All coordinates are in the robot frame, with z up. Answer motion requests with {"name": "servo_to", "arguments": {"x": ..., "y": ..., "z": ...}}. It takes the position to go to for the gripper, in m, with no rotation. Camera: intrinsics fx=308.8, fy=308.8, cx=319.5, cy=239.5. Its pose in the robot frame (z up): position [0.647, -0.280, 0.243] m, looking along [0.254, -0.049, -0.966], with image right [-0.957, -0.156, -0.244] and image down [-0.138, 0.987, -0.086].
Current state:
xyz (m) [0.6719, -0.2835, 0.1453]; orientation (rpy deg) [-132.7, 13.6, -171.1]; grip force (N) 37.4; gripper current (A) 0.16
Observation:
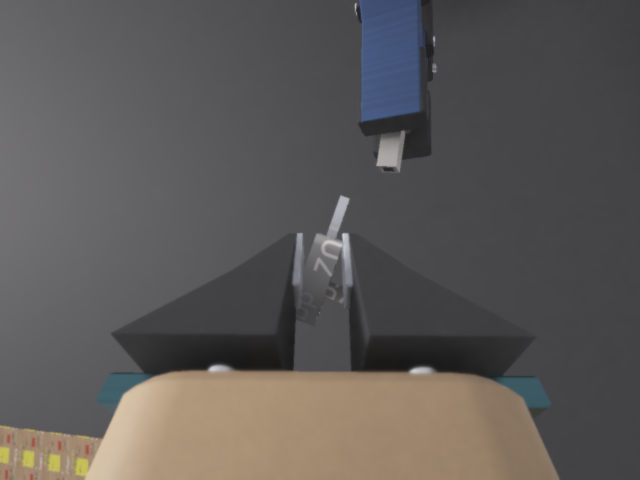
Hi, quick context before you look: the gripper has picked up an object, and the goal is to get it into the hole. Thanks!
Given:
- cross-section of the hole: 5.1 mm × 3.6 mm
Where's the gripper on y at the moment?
-0.2835

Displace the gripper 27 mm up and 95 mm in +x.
{"name": "servo_to", "arguments": {"x": 0.7669, "y": -0.2835, "z": 0.1723}}
